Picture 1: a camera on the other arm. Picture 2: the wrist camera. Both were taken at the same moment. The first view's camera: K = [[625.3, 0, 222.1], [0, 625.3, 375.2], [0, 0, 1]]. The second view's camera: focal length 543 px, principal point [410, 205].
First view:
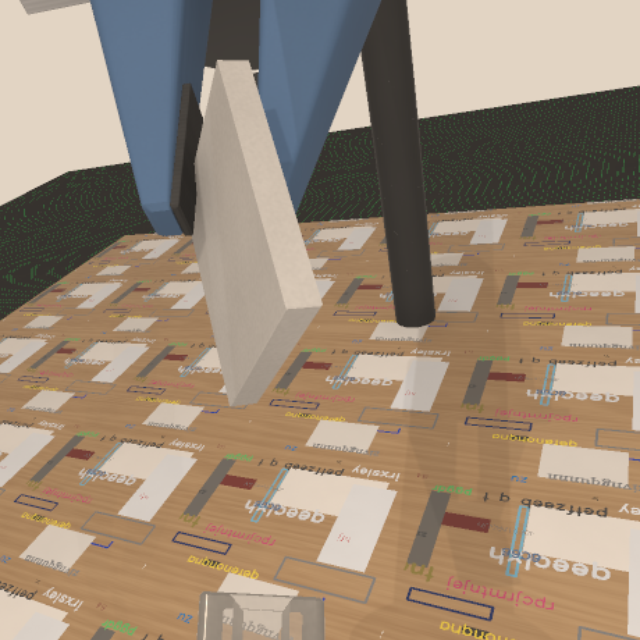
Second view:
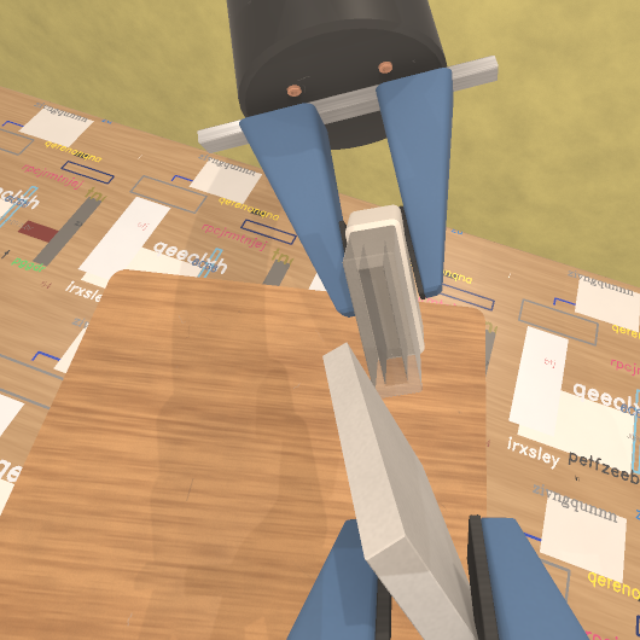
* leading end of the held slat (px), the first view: [269, 364]
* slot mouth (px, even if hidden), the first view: [262, 604]
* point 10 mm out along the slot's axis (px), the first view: [264, 536]
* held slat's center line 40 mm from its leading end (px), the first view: [221, 177]
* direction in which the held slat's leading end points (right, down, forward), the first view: [0.20, 0.91, -0.37]
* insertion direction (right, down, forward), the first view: [-0.05, 0.92, -0.38]
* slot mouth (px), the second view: [384, 329]
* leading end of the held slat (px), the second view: [375, 413]
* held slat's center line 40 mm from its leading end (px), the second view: [427, 576]
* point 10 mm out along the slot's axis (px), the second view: [382, 349]
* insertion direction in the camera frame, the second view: [-0.01, -0.33, 0.94]
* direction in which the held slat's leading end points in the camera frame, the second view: [-0.26, -0.25, 0.93]
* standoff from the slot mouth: 38.0 mm
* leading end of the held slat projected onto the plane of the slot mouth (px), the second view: [381, 321]
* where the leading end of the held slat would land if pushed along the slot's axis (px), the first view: [262, 603]
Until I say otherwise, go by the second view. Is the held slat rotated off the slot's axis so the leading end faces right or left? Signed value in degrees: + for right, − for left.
-14
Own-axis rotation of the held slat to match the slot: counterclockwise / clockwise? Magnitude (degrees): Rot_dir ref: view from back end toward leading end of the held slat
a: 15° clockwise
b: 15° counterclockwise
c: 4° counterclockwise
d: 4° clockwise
a
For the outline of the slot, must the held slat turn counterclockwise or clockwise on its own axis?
clockwise
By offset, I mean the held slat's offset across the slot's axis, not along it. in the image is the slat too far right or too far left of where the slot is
too far left
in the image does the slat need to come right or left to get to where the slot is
right
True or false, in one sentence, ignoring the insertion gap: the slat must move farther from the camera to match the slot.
True, it must move farther from the camera.
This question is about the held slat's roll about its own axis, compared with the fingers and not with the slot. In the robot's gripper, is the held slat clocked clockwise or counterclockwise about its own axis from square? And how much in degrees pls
counterclockwise, 26°
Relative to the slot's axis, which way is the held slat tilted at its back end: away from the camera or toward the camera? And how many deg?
toward, 5°
